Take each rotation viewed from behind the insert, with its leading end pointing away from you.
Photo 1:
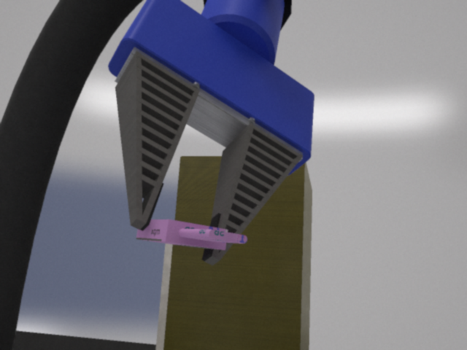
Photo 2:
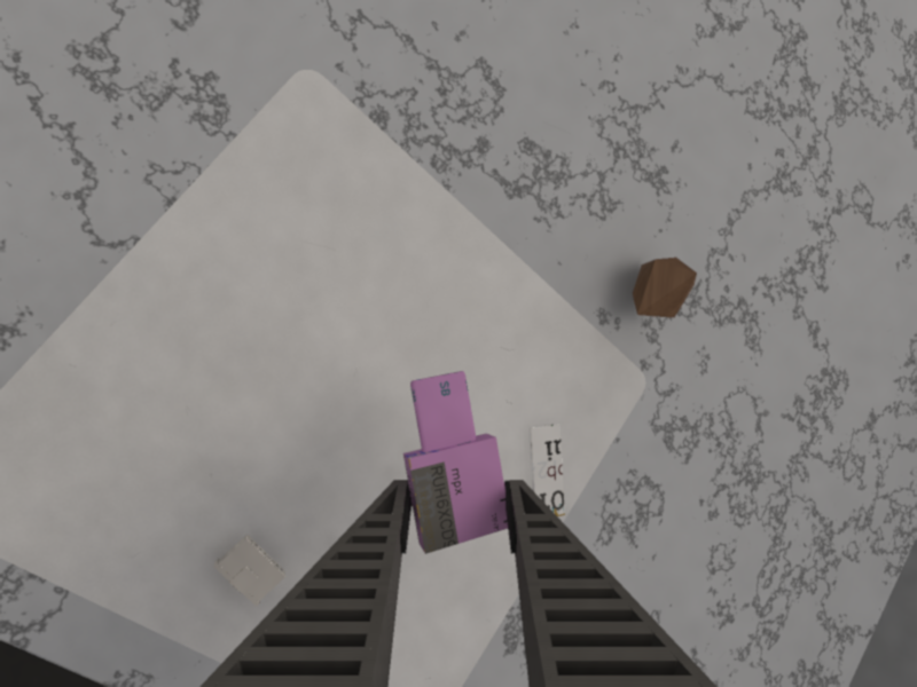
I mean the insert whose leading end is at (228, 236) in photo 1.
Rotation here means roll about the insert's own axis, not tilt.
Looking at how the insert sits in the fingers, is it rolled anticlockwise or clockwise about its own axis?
Clockwise

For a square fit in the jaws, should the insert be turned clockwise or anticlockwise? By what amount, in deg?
Anticlockwise, 18°
